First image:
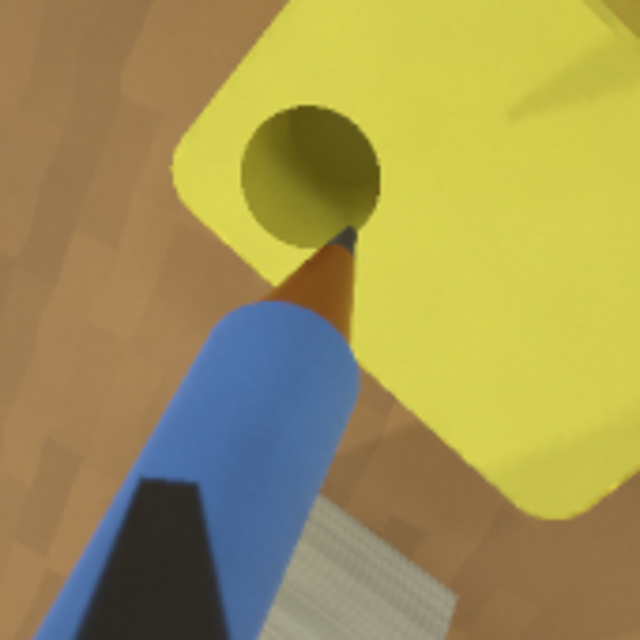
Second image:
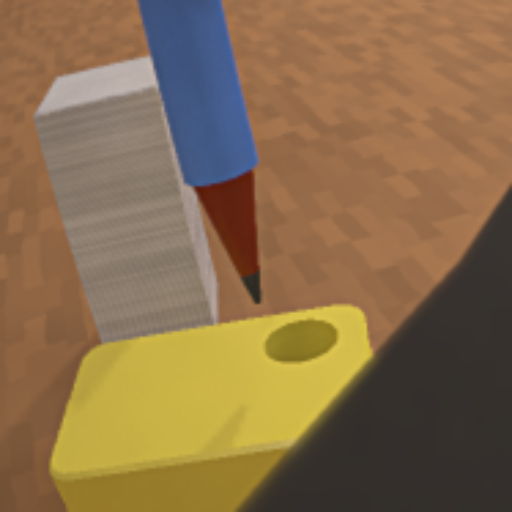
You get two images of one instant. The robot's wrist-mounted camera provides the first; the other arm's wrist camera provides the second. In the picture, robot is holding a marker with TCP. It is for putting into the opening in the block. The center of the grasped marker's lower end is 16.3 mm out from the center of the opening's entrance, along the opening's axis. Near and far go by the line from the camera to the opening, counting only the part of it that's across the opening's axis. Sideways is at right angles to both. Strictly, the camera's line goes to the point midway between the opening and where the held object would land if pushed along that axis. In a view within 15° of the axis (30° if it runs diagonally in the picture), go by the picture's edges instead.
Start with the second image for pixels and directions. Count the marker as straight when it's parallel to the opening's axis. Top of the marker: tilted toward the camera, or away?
Away

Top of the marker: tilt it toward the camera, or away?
Toward

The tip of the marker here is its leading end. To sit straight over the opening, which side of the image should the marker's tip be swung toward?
Left

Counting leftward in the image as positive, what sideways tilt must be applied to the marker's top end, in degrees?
-3°

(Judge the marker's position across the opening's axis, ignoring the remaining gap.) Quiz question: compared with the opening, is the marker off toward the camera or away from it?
Toward it

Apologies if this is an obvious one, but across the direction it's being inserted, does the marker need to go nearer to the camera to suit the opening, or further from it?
further

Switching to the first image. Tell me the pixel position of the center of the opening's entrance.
(309, 179)

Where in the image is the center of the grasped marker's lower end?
(350, 232)

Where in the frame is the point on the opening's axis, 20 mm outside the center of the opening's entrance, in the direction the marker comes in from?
(272, 229)

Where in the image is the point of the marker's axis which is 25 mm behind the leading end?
(302, 329)

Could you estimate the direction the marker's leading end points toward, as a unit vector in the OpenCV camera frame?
[0.32, -0.65, 0.68]

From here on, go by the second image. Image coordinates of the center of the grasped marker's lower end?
(258, 302)

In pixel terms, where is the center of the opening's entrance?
(300, 340)

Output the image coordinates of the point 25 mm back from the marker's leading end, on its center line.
(231, 209)

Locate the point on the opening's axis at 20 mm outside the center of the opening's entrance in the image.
(286, 274)

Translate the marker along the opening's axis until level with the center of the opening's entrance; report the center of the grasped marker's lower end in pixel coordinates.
(271, 356)

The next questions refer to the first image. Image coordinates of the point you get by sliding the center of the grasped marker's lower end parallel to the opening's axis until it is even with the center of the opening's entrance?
(375, 191)
